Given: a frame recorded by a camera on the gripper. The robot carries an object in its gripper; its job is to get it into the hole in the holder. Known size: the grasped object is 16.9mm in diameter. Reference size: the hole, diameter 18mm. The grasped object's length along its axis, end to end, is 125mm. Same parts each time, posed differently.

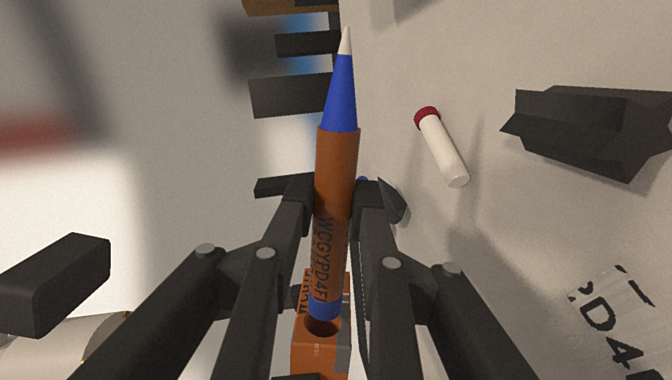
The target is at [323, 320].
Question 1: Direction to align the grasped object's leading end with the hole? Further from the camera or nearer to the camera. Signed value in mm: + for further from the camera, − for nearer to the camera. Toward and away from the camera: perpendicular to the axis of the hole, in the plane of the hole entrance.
0.0
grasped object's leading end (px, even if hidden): [324, 309]
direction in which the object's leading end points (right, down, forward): [-0.07, 0.91, 0.41]

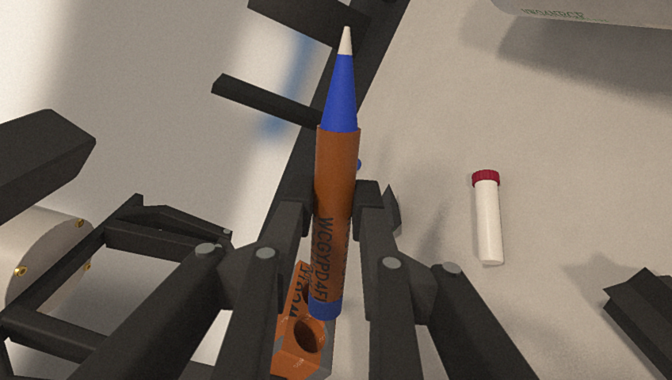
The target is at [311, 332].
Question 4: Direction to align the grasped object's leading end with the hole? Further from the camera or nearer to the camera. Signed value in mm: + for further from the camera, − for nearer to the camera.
-6.5
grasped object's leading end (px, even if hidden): [324, 309]
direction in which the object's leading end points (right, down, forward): [-0.07, 0.91, 0.41]

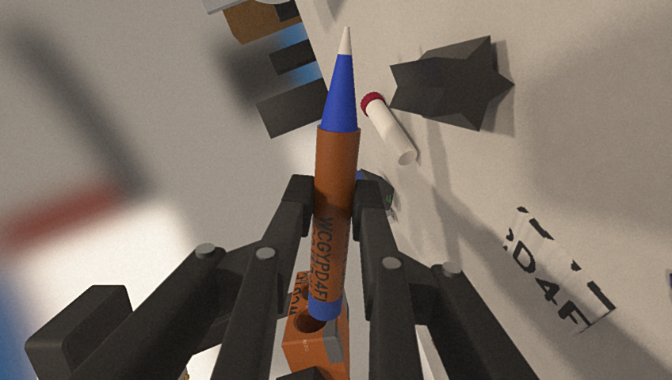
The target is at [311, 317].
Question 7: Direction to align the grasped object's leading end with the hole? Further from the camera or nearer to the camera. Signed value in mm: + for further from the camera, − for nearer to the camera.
10.2
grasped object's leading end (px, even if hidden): [324, 309]
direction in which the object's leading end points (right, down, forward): [-0.07, 0.91, 0.41]

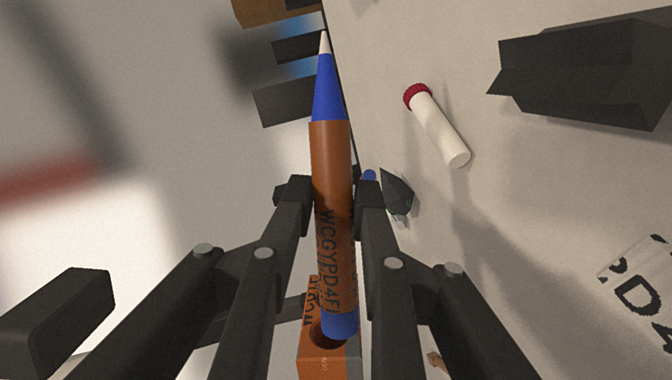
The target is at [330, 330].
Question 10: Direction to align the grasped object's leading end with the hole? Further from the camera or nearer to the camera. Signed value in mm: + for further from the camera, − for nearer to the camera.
5.2
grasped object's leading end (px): [340, 329]
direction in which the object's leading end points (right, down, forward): [0.05, 0.99, 0.15]

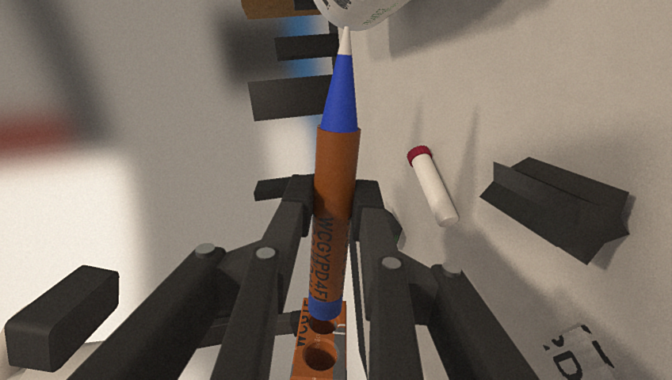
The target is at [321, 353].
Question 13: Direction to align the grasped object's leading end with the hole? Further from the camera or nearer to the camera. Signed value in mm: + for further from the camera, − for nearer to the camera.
-0.1
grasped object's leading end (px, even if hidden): [324, 308]
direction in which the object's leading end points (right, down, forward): [-0.07, 0.91, 0.41]

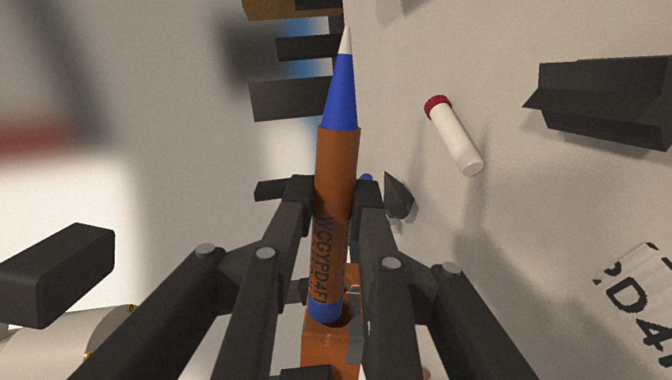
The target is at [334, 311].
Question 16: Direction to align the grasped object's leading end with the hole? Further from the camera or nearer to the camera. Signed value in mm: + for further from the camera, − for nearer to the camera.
0.8
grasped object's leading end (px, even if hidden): [324, 311]
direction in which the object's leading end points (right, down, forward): [-0.08, 0.92, 0.38]

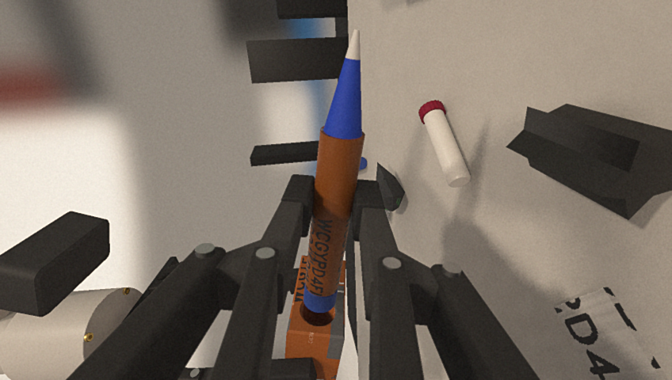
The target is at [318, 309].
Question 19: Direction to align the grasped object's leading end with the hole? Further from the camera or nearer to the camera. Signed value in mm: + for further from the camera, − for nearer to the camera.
0.3
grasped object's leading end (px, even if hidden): [319, 300]
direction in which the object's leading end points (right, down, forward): [-0.12, 0.86, 0.49]

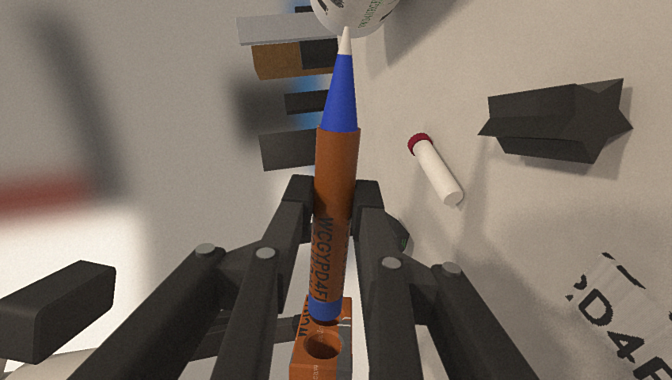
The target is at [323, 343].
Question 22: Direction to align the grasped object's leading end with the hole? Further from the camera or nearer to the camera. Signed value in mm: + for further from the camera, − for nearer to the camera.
-5.5
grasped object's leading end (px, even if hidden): [324, 309]
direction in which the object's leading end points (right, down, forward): [-0.07, 0.91, 0.41]
